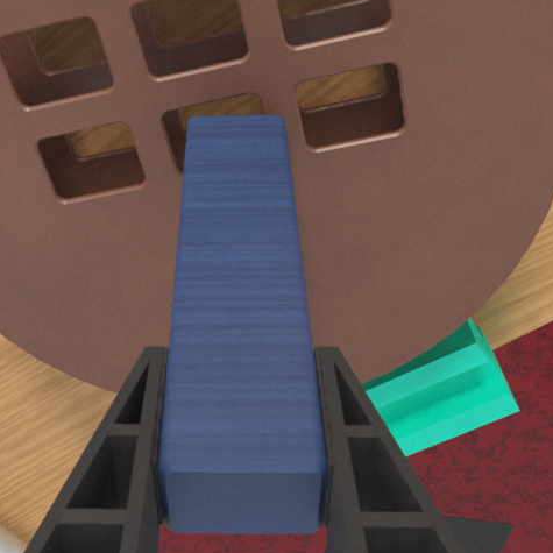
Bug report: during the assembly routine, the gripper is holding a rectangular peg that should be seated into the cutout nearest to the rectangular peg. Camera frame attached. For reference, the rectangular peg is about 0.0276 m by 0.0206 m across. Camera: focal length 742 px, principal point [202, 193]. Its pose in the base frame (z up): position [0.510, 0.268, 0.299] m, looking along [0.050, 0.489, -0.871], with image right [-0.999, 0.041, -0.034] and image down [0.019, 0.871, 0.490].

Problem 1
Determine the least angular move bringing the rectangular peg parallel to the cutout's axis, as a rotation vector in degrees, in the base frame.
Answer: [6, 0, 0]

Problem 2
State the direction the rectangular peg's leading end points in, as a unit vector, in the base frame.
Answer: [0.00, -0.11, -0.99]

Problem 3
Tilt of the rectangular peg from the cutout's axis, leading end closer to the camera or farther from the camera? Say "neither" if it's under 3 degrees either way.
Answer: closer

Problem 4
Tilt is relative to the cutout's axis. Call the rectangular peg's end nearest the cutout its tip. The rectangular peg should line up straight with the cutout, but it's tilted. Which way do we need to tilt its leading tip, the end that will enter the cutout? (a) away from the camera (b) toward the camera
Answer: a

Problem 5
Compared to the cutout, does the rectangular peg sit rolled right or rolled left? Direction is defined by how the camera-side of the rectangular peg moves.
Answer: right

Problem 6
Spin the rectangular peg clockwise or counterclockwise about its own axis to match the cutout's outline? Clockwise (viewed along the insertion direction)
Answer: counterclockwise

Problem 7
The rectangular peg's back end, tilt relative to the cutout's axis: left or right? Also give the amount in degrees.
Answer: 0 degrees

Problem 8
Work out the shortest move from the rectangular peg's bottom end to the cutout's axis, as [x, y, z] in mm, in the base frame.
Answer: [5.5, -1.6, 0.0]

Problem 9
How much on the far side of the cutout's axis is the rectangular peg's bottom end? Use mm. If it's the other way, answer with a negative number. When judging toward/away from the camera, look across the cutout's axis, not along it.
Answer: 1

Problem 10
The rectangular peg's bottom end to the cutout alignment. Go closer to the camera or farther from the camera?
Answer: closer

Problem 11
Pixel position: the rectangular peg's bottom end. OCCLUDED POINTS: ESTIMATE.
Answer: [236, 144]

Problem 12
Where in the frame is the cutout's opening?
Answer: [217, 137]

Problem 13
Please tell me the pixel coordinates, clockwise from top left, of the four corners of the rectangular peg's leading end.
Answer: [191, 117], [280, 116], [279, 169], [194, 170]

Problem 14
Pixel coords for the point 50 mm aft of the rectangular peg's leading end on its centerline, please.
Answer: [238, 256]

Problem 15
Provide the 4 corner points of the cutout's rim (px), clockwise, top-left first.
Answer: [160, 114], [258, 92], [273, 159], [179, 178]

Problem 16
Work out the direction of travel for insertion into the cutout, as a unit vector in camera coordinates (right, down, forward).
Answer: [0.03, -0.49, 0.87]

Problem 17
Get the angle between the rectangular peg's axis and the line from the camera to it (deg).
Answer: 32 degrees

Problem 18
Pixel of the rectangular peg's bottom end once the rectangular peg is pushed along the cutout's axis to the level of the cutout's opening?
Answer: [236, 141]

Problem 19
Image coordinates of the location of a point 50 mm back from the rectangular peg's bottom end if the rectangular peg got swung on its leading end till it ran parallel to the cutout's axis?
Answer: [237, 237]

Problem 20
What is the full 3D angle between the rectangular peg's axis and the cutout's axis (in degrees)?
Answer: 6 degrees
